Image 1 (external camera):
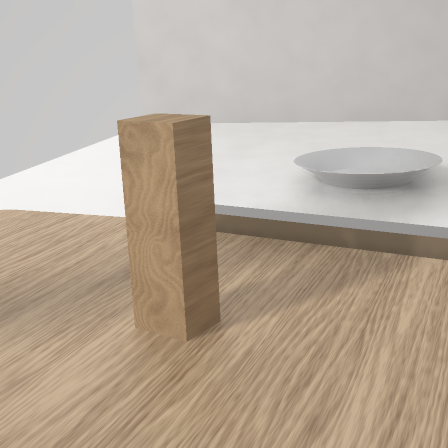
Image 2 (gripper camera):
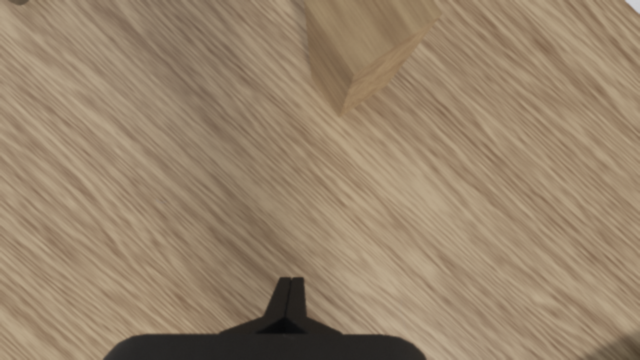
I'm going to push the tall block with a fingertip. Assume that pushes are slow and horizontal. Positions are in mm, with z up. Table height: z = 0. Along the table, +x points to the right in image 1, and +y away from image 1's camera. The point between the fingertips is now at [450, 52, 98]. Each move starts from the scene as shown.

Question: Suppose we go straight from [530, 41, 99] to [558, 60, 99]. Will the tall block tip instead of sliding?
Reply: Yes.

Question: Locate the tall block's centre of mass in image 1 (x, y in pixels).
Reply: [171, 225]

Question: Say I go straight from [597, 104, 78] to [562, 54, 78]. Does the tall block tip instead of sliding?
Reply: Yes
